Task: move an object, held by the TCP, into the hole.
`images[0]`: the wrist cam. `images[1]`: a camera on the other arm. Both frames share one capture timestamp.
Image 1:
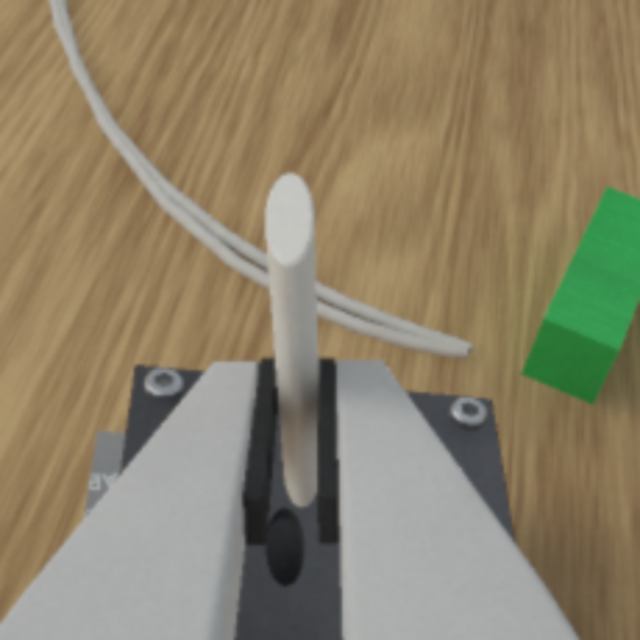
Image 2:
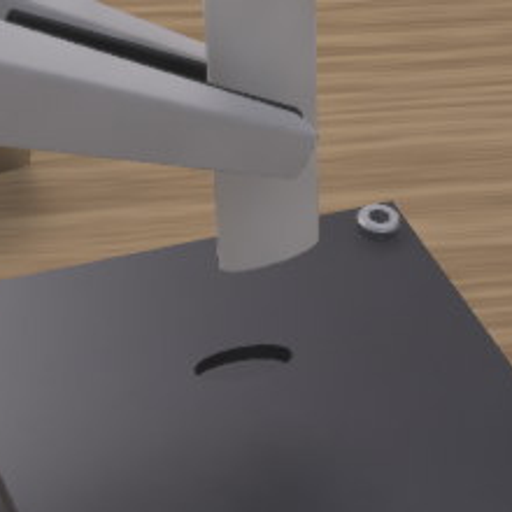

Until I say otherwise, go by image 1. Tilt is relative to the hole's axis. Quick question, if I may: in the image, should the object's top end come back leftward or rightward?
It should come back 8.4° rightward.
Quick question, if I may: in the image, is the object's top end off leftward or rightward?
It is off 8.4° leftward.
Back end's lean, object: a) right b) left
b
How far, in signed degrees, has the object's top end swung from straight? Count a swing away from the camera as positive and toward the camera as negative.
-8.9°
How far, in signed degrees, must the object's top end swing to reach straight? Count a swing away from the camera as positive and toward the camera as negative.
+8.9°
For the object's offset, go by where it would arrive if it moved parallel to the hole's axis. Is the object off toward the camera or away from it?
away
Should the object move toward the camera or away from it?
toward
